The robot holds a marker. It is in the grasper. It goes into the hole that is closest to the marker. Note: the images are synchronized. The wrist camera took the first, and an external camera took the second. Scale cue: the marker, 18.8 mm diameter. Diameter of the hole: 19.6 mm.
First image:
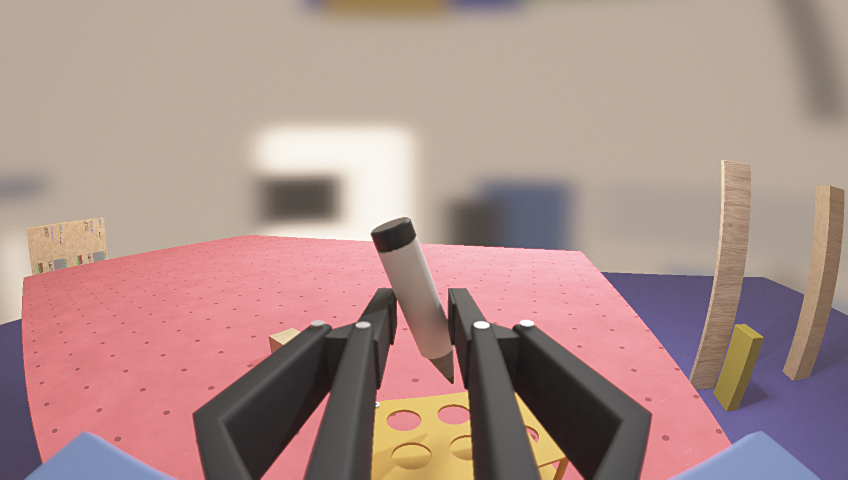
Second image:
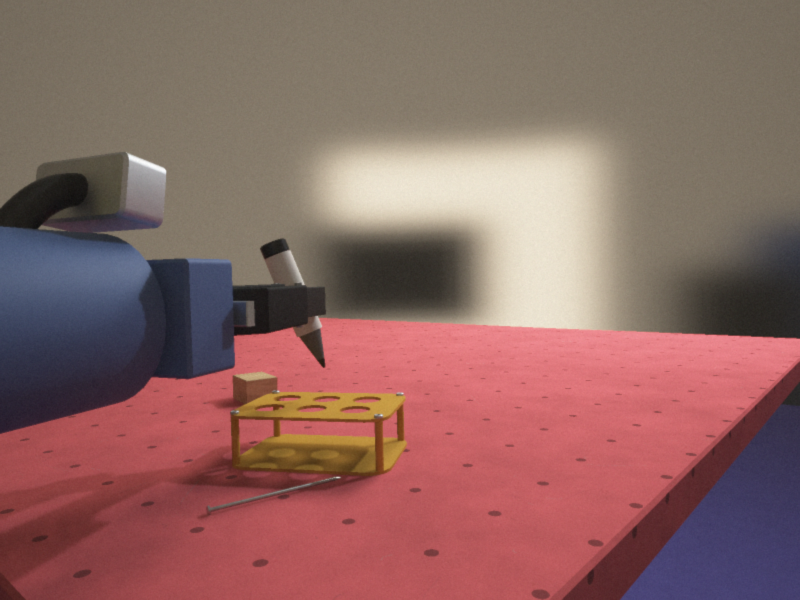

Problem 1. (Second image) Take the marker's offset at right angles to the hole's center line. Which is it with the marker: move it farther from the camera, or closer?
Move it closer to the camera, 2.3 mm.
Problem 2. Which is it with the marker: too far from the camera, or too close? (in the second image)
Too far from the camera, 2.3 mm.
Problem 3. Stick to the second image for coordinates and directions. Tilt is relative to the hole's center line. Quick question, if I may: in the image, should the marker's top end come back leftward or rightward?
It should come back 21° rightward.
